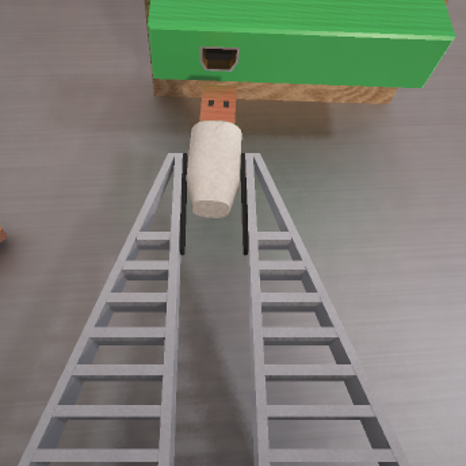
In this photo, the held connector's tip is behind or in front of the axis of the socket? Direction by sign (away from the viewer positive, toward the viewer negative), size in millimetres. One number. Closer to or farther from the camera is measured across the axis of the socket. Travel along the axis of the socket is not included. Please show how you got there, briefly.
Tip at (219, 93), socket at (219, 59)
Gap along the axis ≈ 7.1 mm
Pushed straight in, it lands at (220, 71)
Its miss has a component of 11.8 px away from the viewer
Scale that way ≈ 2.62 px/mm
Offset = 11.8 / 2.62 = 4.5 mm
=> 4.5
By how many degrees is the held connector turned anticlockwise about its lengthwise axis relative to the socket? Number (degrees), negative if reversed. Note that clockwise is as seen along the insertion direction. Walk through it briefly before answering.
Across its tip, its midline runs from (203, 92) to (236, 94)
Matched to the socket, that would run from (203, 92) to (236, 95)
So it's rolled about 2° anticlockwise
=> 2
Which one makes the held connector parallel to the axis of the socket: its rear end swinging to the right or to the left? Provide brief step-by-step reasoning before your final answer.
Tip at (219, 93)
30 mm back along its center line: (211, 206)
If it were straight, that would be at (218, 206)
The difference has a component of 7.9 px to the left
At about 4.69 px/mm, that's 7.9 / 4.69 = 1.7 mm
Its rear end leans asin(1.7 / 30) = 3° that way, so its tip points to the right
=> Right
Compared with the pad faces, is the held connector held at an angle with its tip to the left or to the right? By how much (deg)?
4° right
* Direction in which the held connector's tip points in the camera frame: [0.07, -0.84, 0.53]
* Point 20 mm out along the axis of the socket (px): (218, 127)
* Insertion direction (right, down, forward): [0.01, -0.85, 0.53]
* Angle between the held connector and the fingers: 4°
